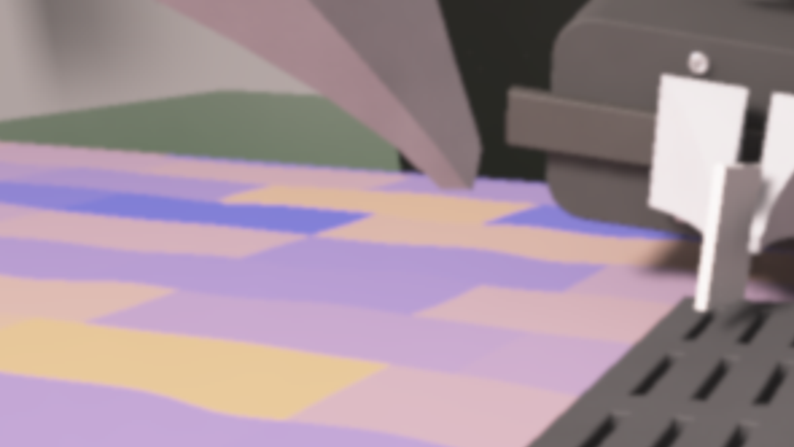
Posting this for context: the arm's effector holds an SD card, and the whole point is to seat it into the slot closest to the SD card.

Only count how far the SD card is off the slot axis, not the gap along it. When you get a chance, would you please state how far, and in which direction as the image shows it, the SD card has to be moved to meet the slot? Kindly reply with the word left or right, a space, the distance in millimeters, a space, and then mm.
left 4.1 mm
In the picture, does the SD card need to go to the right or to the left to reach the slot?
It needs to go to the left.
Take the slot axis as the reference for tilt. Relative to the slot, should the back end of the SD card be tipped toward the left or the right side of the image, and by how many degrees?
Toward the left side, 9 degrees
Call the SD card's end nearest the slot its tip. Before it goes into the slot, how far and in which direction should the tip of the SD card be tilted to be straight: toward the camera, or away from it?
7° away from the camera
